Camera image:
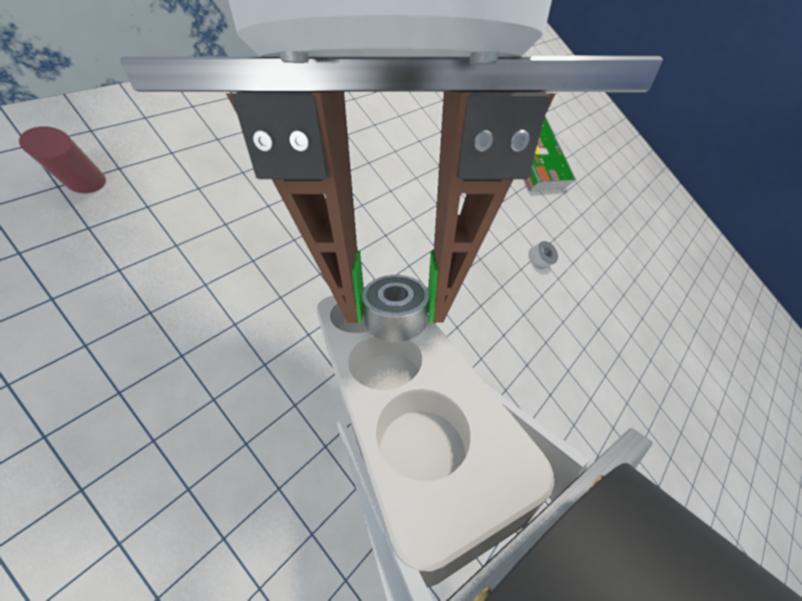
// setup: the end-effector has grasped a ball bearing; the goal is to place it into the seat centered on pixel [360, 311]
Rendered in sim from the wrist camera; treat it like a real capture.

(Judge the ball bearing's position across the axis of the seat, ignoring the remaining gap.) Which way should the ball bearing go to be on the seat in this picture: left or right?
left

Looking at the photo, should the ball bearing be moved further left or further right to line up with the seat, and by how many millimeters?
Further left, 14.5 mm

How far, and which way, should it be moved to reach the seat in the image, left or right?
14.5 mm left

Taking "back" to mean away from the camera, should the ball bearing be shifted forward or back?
back

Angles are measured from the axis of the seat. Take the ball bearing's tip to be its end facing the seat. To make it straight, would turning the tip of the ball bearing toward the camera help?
Yes
